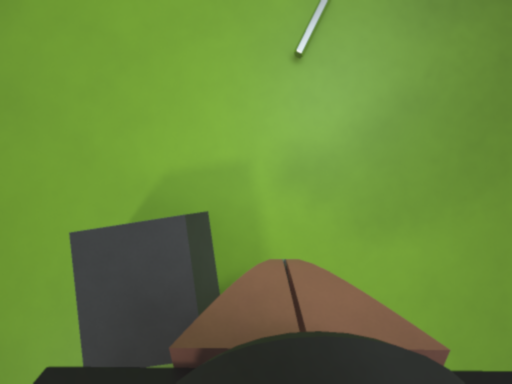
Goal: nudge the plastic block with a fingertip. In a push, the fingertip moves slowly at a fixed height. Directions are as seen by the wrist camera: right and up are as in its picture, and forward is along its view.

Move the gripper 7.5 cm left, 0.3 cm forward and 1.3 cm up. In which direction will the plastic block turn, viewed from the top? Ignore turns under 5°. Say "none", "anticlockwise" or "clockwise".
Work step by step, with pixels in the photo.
The push goes from (283, 262) to (131, 234).
In the photo, it goes mostly left.
The center of mass is at (157, 277). Projected to the push's height, it's at (141, 289).
The push's line passes above the center of mass.
Pushing left, above the center of mass, turns it counterclockwise.
Answer: anticlockwise

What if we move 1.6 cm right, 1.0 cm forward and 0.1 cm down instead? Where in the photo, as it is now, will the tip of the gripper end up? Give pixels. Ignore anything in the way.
(311, 258)

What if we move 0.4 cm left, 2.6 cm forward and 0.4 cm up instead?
(272, 241)

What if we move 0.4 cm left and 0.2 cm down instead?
(275, 266)
